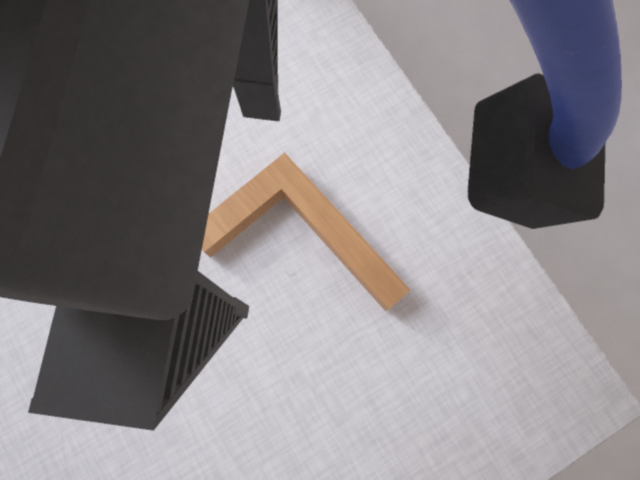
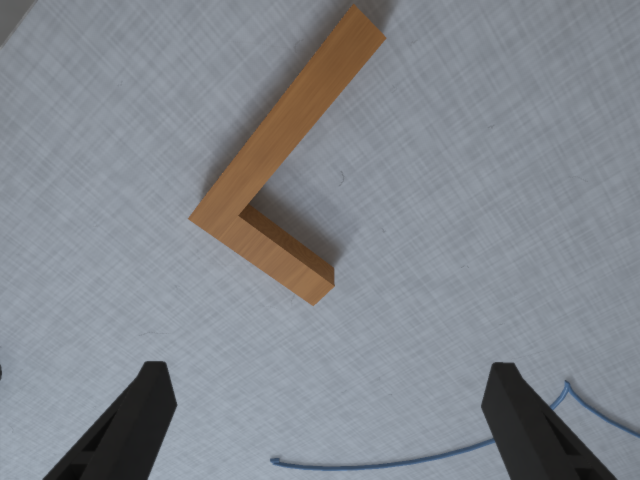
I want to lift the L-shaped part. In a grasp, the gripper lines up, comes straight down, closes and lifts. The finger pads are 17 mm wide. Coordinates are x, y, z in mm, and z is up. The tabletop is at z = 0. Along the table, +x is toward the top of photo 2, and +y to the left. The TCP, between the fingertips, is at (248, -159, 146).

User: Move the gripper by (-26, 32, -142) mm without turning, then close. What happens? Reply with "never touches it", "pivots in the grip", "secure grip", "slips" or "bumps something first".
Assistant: secure grip

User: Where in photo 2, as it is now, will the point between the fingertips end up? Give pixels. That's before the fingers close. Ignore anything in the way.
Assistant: (277, 239)
